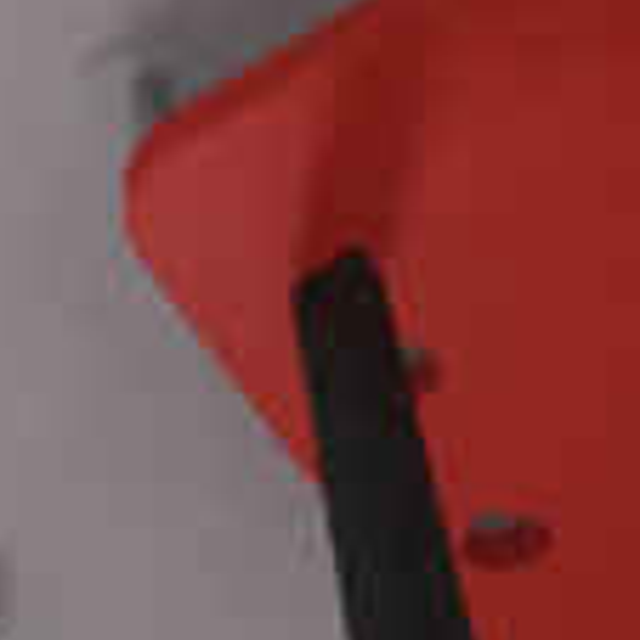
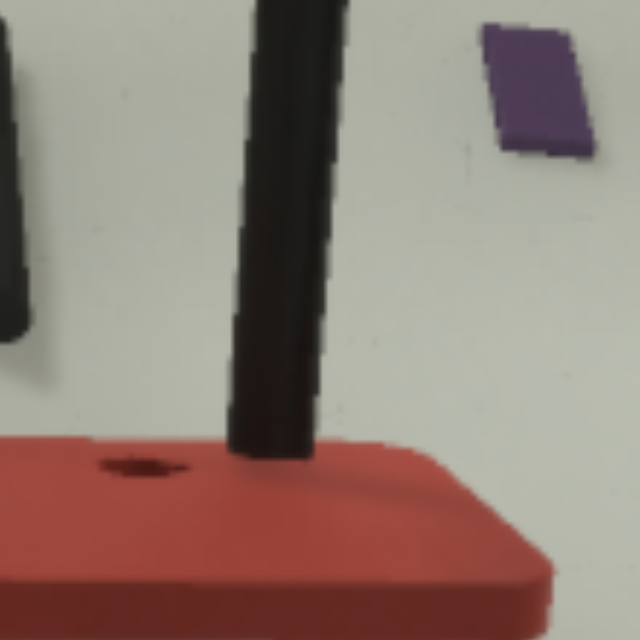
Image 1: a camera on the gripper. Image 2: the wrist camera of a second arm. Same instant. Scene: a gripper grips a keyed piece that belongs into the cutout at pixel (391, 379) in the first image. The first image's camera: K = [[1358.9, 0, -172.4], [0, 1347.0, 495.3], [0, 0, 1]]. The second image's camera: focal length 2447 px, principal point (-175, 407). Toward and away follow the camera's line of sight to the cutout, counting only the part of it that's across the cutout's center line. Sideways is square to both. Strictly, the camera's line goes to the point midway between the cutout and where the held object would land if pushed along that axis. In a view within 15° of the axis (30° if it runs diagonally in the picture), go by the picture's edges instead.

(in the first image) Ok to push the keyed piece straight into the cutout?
No. Twist the keyed piece 40° counterclockwise, as seen from its back end. Shift the keyed piece 3.7 mm right and 16.0 mm away from the camera. Then slide it straight in.
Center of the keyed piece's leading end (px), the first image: (338, 298)
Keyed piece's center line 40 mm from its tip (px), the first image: (392, 558)
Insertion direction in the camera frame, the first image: [0.14, -0.70, 0.70]
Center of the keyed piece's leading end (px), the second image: (263, 450)
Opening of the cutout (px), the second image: (139, 466)
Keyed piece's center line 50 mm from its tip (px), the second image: (290, 73)
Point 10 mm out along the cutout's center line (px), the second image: (143, 393)
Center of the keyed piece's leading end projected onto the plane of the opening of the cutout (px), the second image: (262, 469)
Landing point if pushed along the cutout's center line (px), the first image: (335, 284)
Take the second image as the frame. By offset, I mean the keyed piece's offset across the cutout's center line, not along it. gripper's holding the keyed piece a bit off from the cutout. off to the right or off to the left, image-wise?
to the right
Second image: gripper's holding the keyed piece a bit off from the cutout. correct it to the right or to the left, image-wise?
to the left
